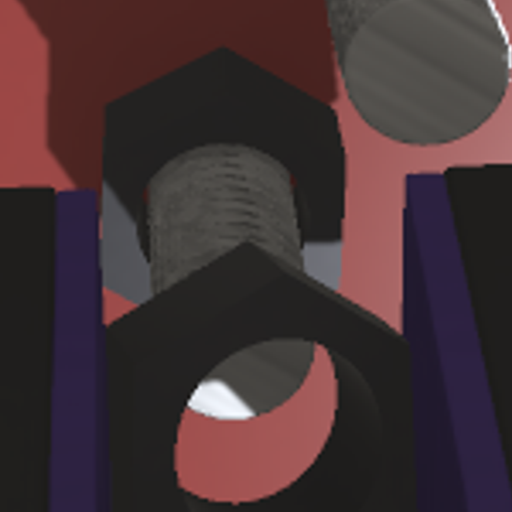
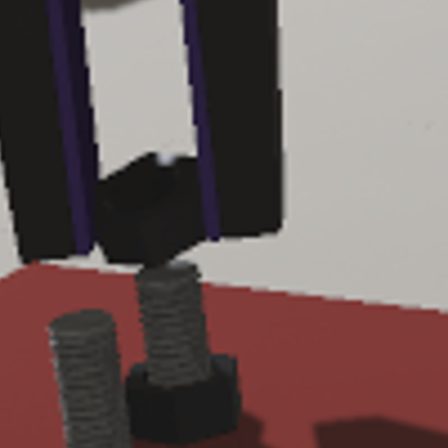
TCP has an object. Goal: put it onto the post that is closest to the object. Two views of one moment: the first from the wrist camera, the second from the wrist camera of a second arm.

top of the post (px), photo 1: (234, 350)
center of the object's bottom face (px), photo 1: (240, 401)
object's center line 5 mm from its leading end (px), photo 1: (279, 446)
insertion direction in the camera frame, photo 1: [-0.03, -0.25, 0.97]
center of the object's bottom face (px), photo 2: (161, 234)
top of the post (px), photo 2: (166, 270)
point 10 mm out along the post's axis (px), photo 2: (152, 162)
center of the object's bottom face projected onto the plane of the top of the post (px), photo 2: (166, 271)
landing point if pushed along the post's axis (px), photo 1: (235, 348)
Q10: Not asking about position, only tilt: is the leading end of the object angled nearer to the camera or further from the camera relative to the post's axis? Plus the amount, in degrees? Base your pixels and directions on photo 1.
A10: 14° further
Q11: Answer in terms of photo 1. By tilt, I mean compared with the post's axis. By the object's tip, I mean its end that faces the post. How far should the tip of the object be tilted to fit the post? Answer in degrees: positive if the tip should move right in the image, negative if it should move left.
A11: +13°
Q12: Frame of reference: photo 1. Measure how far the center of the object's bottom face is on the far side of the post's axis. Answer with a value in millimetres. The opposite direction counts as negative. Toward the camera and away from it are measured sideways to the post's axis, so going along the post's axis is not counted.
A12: -0.1
